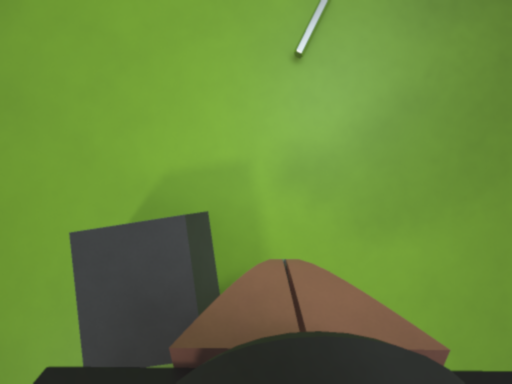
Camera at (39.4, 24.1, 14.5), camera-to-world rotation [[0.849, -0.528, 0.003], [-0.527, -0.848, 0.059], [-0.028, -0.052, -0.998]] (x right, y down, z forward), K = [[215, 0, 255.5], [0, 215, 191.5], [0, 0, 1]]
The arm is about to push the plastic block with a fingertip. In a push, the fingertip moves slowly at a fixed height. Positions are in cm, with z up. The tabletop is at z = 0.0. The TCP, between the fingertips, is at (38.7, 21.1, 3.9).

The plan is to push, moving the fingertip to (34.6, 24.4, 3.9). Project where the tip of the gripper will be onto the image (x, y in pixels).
(175, 249)

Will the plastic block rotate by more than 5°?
Yes
